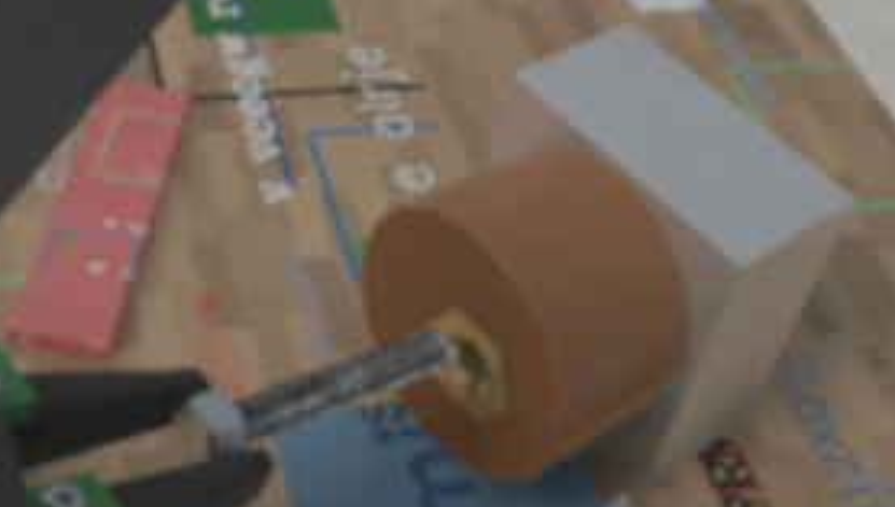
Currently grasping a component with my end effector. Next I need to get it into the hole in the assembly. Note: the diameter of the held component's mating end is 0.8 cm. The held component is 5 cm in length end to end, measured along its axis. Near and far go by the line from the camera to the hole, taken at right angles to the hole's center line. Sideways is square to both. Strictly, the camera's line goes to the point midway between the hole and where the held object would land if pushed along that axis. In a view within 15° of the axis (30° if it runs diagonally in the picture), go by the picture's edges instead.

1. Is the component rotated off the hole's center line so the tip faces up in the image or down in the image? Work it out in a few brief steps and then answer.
Tip at [436, 346]
30 mm back along its center line: [295, 401]
If it were straight, that would be at [303, 420]
The difference has a component of 20.0 px up in the image
At about 6.07 px/mm, that's 20.0 / 6.07 = 3.3 mm
Its tail end leans asin(3.3 / 30) = 6° that way, so its tip points down in the image
Final answer: down

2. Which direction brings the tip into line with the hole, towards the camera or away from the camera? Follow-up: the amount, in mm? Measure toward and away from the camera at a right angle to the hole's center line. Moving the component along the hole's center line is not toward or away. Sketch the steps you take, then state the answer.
Tip at [436, 346], hole at [467, 364]
Gap along the axis ≈ 10.9 mm
Pushed straight in, it lands at [481, 322]
Its miss has a component of 33.2 px towards the camera
Scale that way ≈ 2.97 px/mm
Offset = 33.2 / 2.97 = 11.2 mm
Final answer: away, 11.2 mm
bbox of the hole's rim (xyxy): [450, 341, 484, 388]
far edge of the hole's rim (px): [455, 371]
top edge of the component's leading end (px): [428, 326]
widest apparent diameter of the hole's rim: 51 px
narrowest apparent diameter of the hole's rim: 27 px
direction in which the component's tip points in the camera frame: [0.81, -0.21, 0.55]
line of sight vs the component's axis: 57°
